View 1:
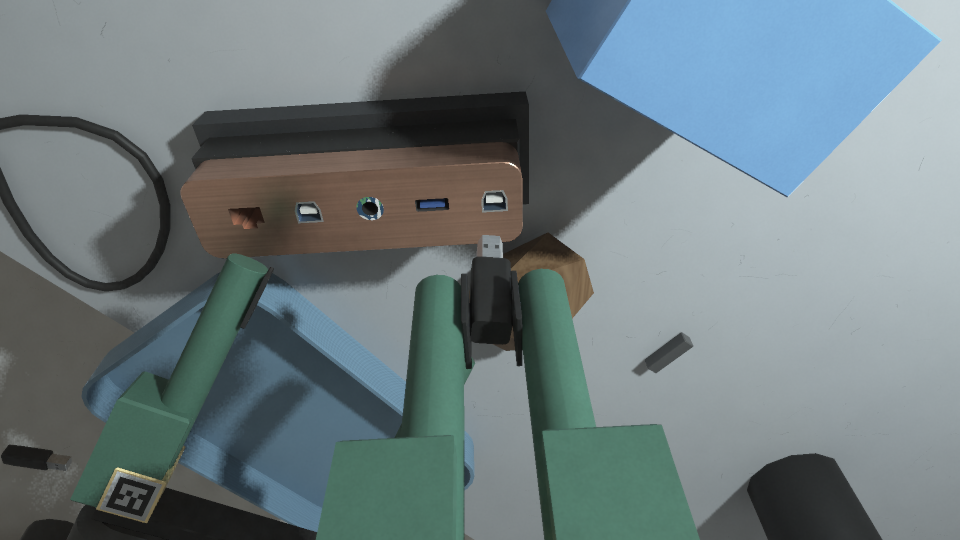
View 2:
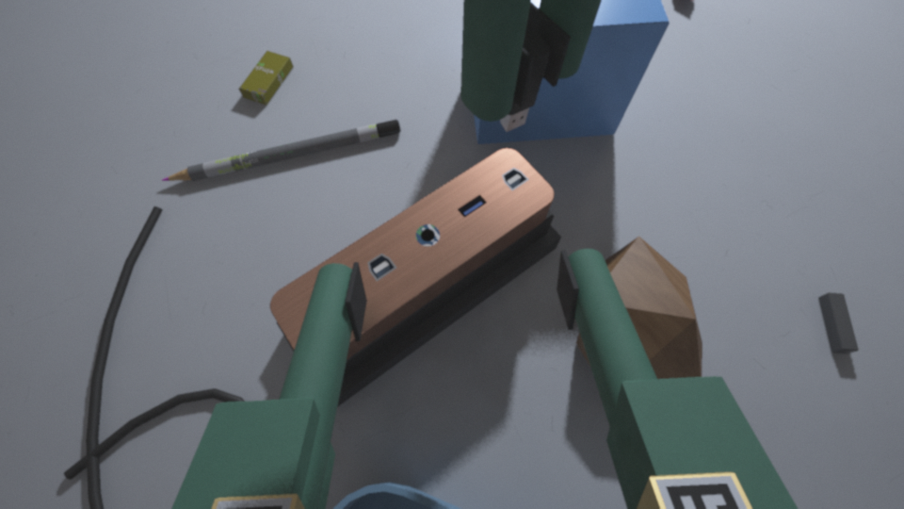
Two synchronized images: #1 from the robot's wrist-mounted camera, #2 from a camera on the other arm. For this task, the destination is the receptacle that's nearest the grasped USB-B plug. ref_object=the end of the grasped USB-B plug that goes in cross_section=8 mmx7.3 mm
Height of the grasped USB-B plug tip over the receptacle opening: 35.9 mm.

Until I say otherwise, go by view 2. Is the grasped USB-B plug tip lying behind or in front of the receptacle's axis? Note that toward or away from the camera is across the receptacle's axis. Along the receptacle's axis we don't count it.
Behind

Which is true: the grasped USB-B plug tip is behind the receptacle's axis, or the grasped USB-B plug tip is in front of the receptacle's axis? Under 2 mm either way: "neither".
neither

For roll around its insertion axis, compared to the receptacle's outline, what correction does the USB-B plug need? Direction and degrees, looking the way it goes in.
Counterclockwise 9°

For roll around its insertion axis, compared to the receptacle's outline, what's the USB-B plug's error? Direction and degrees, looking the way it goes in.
Clockwise 9°

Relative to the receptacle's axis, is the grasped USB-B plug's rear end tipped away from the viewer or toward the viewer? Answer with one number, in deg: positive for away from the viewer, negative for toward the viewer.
-5

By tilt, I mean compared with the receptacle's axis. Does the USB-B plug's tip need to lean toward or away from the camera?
It needs to lean toward the camera.

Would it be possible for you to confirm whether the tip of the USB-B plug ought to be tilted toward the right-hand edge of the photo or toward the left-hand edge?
It ought to be tilted toward the right-hand edge.

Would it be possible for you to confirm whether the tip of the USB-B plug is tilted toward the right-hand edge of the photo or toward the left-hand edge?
It is tilted toward the left-hand edge.
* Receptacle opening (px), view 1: (494, 201)
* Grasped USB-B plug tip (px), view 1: (489, 243)
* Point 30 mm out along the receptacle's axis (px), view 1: (498, 246)
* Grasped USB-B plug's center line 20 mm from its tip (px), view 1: (490, 286)
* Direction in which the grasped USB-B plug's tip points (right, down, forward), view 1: [0.00, -0.68, 0.74]
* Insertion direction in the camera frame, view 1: [-0.02, -0.61, 0.80]
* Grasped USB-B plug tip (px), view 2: (510, 120)
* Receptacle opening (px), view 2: (514, 178)
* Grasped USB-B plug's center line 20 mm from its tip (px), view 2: (519, 86)
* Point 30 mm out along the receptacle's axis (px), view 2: (523, 136)
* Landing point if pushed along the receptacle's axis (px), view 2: (501, 173)
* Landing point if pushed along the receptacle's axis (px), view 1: (486, 189)
